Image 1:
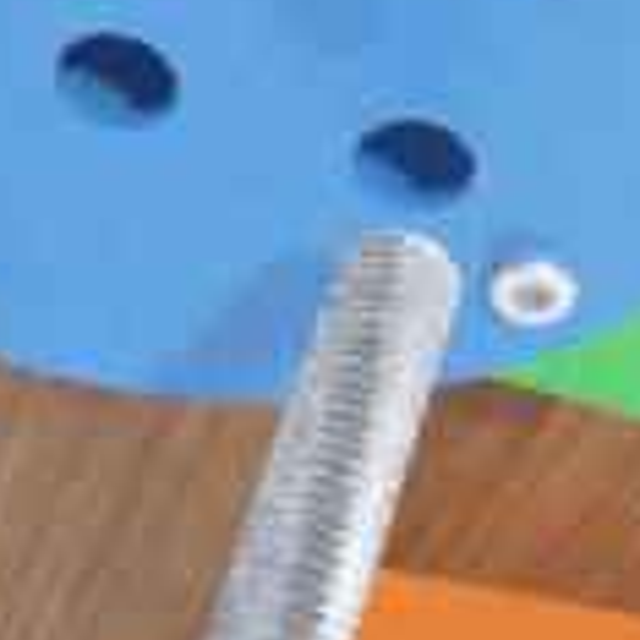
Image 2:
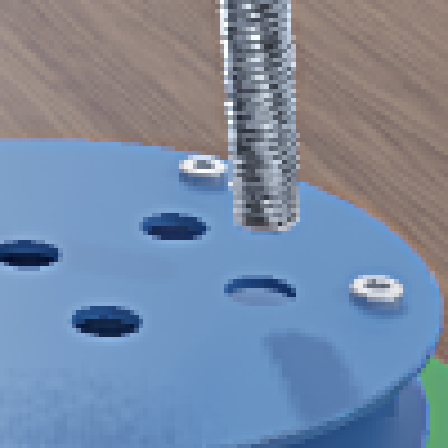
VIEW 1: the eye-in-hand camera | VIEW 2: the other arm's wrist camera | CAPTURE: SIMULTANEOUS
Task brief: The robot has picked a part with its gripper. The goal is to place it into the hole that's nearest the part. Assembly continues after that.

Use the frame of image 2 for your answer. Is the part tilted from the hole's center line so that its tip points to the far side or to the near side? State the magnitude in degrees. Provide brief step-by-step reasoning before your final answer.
If it were straight, the part would be seen about 66° from end-on
It's seen about 61° from end-on
Its back end leans 66 - 61 = 5° to the near side, so its tip points to the far side
=> 5° to the far side
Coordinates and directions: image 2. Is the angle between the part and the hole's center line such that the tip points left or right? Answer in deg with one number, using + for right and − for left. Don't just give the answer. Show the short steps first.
Tip at (267, 218)
20 mm back along its center line: (258, 67)
If it were straight, that would be at (279, 61)
The difference has a component of 20.0 px left
At about 8.93 px/mm, that's 20.0 / 8.93 = 2.2 mm
Its back end leans asin(2.2 / 20) = 6° that way, so its tip points right
=> 6
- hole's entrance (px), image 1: (413, 166)
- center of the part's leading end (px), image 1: (401, 271)
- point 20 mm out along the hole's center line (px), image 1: (385, 391)
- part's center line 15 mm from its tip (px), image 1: (345, 443)
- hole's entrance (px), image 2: (260, 291)
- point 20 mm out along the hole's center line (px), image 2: (272, 138)
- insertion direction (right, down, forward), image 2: [0.03, 0.90, 0.44]
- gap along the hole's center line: 9.7 mm
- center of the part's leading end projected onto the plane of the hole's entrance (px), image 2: (261, 291)
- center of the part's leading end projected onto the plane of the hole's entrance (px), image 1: (414, 167)
